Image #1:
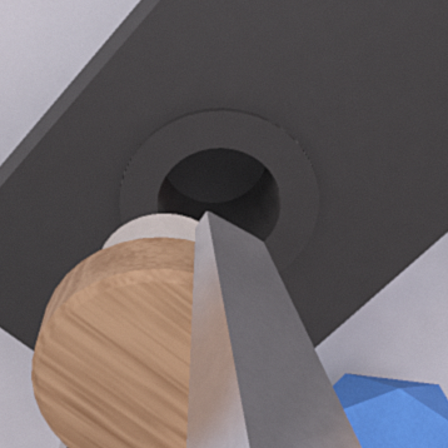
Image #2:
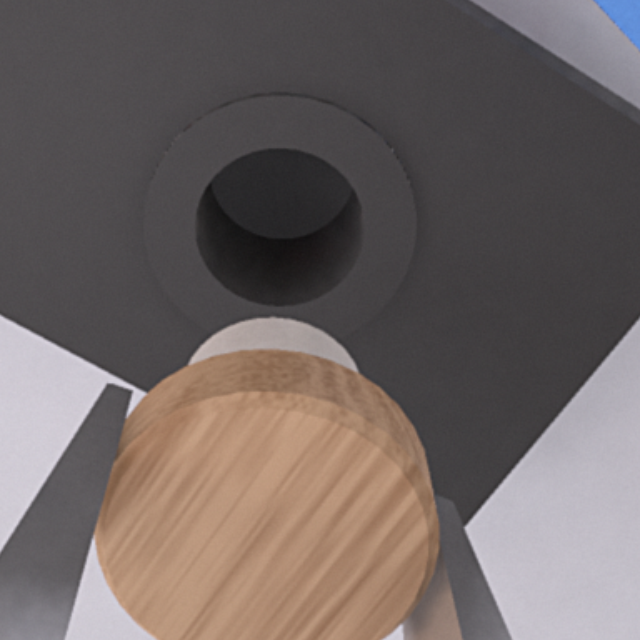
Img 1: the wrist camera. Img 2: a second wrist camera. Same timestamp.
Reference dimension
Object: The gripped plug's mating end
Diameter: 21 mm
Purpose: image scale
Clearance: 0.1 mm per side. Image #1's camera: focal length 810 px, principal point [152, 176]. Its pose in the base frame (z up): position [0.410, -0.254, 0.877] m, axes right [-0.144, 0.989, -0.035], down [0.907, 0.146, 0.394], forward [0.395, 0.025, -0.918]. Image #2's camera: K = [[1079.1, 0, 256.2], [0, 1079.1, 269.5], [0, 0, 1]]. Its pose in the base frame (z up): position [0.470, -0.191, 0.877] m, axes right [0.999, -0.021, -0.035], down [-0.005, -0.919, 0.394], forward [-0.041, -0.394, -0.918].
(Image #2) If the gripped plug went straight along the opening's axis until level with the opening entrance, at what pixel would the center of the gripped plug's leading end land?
[276, 293]
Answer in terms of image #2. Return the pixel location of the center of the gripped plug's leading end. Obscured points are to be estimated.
[272, 400]
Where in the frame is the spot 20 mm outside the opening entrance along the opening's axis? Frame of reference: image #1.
[224, 263]
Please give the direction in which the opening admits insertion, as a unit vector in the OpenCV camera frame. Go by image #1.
[0.04, -0.39, 0.92]
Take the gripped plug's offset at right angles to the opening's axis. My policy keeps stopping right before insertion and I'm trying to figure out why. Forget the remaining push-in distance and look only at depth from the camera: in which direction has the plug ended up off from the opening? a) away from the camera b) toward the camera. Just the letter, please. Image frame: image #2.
a
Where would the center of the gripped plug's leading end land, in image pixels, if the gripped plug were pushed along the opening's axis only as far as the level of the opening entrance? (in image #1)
[168, 195]
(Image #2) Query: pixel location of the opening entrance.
[279, 229]
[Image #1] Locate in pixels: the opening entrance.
[218, 205]
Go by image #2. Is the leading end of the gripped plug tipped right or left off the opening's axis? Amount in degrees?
0 degrees
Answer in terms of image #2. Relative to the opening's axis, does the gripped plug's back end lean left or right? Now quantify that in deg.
0 degrees
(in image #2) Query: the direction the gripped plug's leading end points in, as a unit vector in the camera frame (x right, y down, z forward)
[0.04, -0.40, 0.92]
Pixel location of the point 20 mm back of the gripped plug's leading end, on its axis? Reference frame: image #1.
[161, 361]
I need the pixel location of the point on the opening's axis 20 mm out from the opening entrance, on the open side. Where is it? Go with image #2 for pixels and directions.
[276, 296]
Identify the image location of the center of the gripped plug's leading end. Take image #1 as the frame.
[164, 275]
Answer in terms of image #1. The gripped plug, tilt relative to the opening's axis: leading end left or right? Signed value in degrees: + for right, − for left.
0
